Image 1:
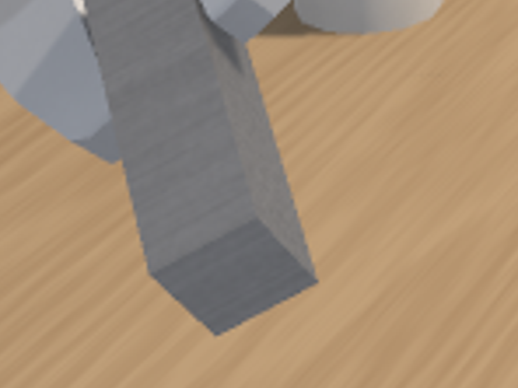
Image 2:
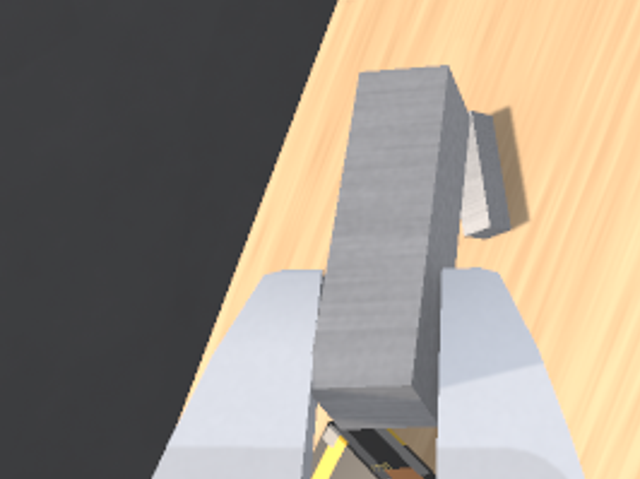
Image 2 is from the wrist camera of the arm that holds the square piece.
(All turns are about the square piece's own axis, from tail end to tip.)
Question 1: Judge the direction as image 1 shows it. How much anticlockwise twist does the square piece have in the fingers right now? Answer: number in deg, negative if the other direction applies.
-13

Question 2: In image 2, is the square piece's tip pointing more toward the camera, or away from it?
Away

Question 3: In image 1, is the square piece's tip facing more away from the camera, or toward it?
Toward
